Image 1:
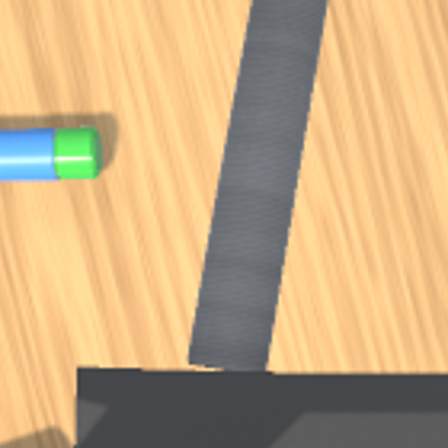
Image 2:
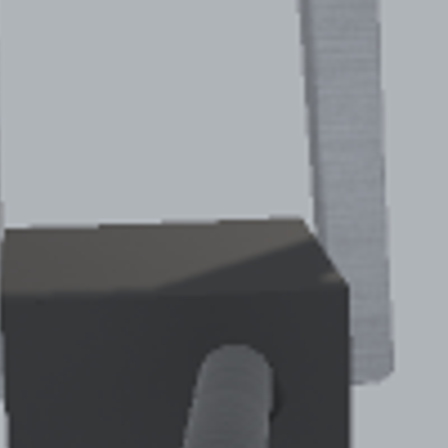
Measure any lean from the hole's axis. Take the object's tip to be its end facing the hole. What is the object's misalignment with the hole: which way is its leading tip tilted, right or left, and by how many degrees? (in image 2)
Right, 7 degrees
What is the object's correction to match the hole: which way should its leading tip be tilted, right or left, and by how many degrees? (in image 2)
Left, 7 degrees
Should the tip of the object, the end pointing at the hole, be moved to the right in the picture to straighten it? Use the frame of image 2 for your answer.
No
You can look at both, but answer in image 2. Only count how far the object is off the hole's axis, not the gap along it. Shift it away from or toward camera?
Away
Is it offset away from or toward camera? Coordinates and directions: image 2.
Toward
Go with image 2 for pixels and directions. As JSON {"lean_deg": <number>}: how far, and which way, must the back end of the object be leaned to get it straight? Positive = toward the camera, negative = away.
{"lean_deg": -4}
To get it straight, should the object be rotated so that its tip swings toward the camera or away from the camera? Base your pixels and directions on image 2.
Toward the camera
